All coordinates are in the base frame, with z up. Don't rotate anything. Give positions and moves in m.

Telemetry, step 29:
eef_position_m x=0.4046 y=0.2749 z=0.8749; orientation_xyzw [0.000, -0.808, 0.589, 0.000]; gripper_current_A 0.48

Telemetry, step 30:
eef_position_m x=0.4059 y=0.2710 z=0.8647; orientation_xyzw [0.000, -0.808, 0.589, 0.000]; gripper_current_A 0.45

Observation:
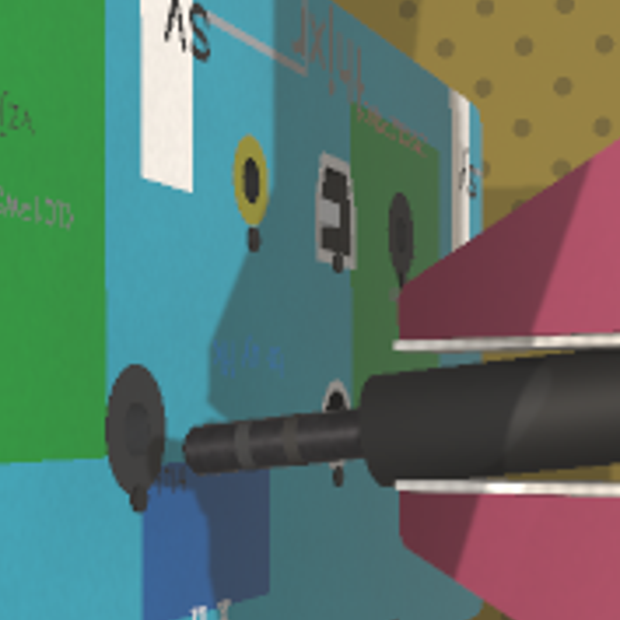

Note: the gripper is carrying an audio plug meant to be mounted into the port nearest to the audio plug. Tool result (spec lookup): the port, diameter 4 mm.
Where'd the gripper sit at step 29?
x=0.4046 y=0.2749 z=0.8749
